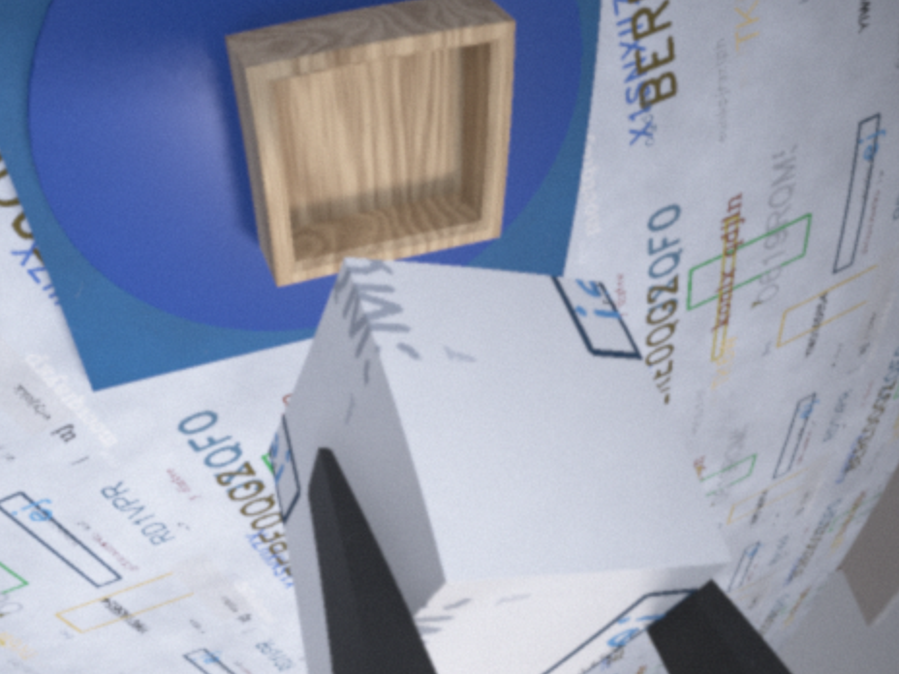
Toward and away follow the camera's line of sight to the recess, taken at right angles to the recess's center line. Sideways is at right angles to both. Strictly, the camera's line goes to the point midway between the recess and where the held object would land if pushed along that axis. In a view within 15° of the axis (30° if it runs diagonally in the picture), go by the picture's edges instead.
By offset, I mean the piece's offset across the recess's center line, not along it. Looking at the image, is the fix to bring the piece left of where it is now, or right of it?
The fix is to bring it right.
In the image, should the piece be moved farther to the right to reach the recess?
Yes
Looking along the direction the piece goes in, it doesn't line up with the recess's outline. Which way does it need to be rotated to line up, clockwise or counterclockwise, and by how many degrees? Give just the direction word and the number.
counterclockwise 17.8
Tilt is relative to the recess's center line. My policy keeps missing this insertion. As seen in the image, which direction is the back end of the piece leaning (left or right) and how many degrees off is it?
Left, 4.8 degrees
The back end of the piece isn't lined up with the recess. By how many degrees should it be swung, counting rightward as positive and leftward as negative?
+4.8°
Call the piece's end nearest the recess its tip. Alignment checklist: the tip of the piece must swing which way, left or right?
left
